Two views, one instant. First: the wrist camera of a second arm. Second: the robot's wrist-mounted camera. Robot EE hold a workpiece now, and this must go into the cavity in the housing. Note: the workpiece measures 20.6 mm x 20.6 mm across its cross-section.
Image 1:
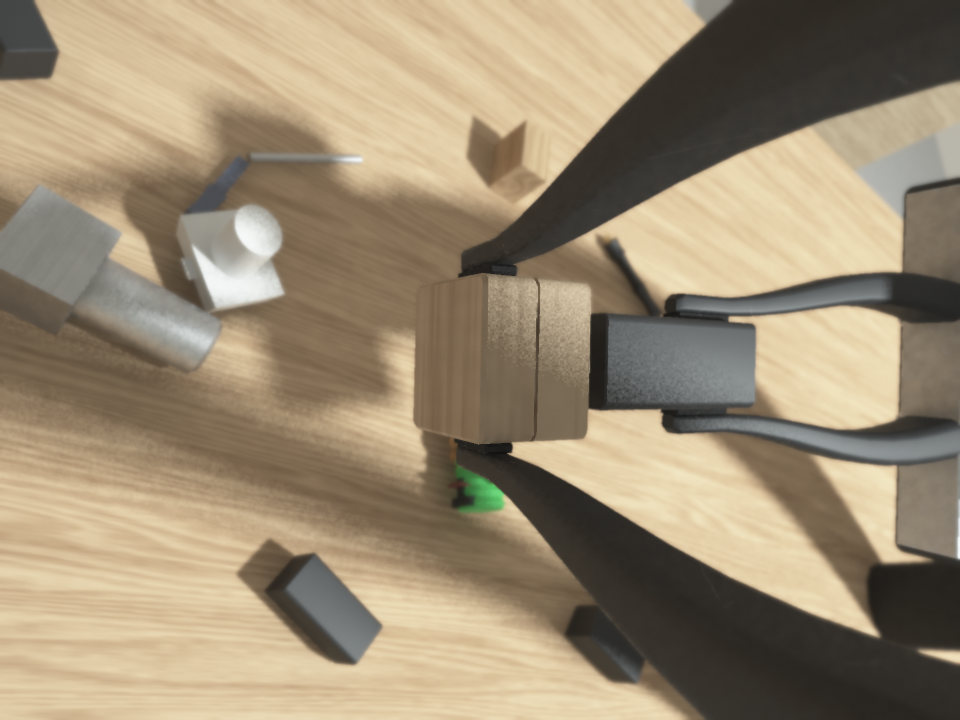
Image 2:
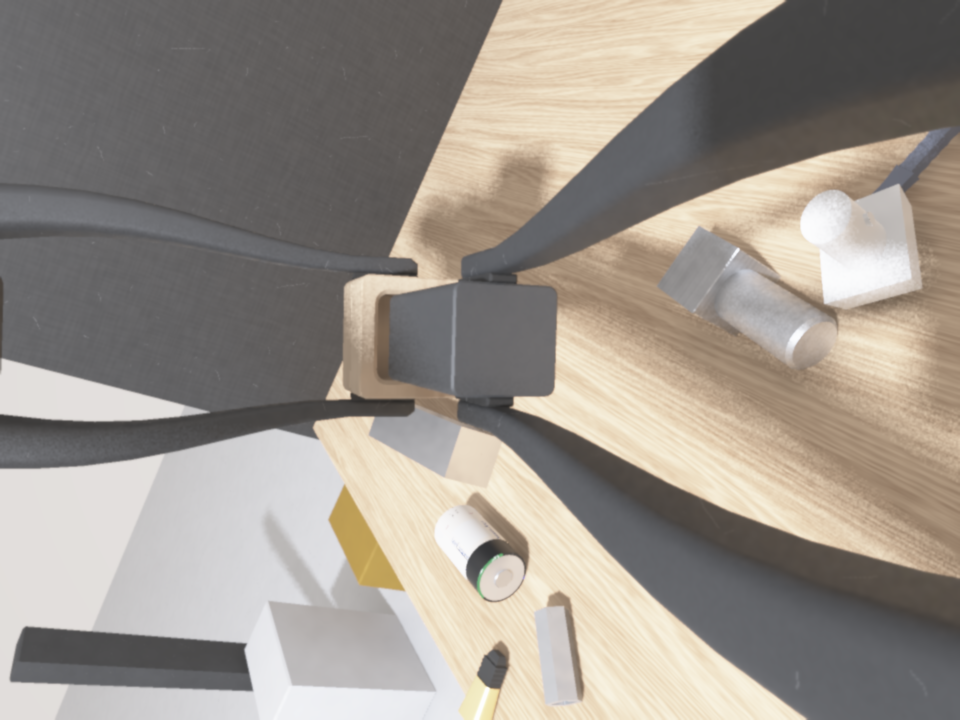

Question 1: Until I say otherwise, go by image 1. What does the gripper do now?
It's lined up and straight, so push it straight in.
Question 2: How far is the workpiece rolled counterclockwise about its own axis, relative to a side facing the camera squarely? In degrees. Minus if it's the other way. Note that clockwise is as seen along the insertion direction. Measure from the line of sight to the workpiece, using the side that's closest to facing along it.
0
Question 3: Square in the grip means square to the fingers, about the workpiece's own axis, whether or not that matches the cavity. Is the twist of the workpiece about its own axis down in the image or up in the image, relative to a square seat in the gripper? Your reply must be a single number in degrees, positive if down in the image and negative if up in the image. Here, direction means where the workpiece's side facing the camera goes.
0
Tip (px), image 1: [575, 361]
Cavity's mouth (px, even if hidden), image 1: [545, 360]
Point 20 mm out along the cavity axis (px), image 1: [617, 362]
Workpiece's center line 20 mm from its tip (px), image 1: [644, 362]
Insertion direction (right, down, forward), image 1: [-0.87, -0.02, -0.49]
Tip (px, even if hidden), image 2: [430, 338]
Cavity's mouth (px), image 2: [420, 338]
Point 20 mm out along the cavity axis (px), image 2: [445, 338]
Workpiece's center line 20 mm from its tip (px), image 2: [457, 339]
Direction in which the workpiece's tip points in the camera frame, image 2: [-0.37, -0.04, 0.93]
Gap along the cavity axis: 8.1 mm
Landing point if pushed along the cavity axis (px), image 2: [420, 338]
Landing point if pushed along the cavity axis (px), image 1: [545, 360]
